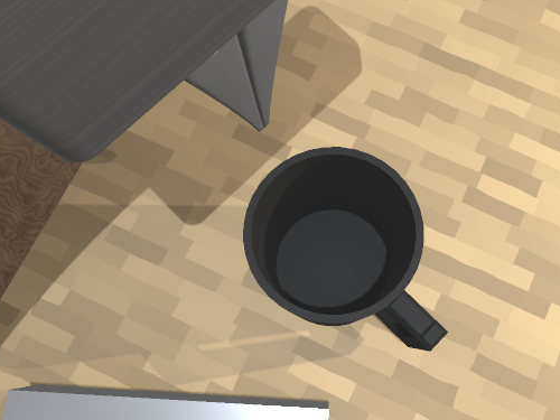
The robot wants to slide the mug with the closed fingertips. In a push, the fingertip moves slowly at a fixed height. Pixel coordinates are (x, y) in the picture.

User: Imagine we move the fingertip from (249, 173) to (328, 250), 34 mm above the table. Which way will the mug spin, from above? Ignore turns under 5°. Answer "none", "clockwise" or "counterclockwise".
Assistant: none
